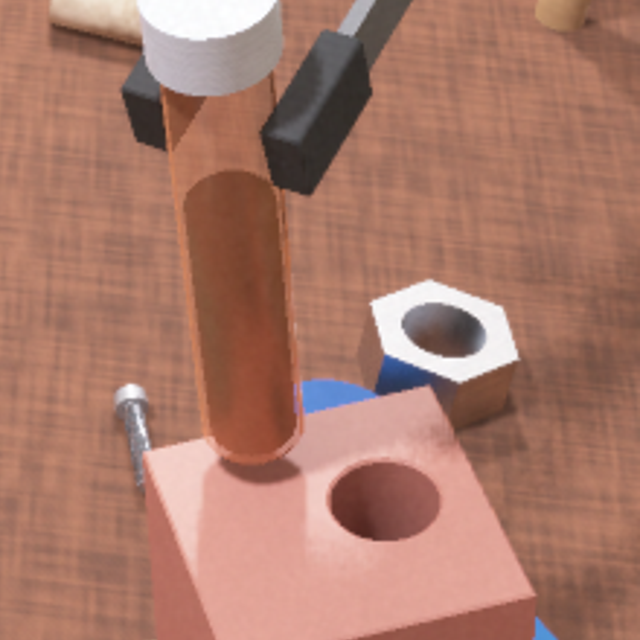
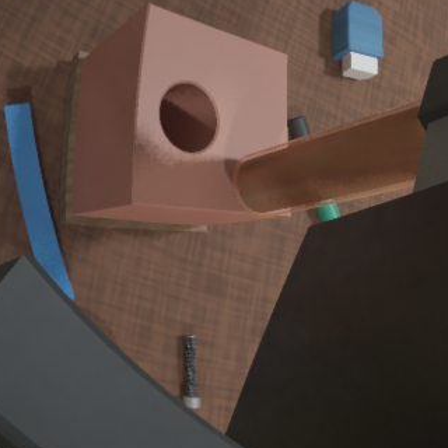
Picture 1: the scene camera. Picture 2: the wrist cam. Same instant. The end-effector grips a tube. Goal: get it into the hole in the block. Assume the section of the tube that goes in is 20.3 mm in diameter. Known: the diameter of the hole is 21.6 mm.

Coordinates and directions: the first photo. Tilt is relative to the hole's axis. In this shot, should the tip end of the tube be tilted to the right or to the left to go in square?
It should be tilted to the left.
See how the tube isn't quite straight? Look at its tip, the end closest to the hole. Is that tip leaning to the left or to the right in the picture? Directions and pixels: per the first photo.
Right
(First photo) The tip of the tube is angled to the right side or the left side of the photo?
It is angled to the right side.
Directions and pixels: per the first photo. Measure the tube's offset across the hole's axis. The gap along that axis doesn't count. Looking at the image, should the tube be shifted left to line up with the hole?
No
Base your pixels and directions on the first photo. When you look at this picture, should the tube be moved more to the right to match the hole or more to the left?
right
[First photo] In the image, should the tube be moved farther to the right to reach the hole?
Yes
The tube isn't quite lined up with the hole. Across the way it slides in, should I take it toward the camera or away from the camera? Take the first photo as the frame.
toward
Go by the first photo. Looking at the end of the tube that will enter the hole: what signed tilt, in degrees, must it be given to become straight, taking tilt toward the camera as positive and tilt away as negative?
4.0°
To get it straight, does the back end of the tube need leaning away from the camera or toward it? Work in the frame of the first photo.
Away from the camera
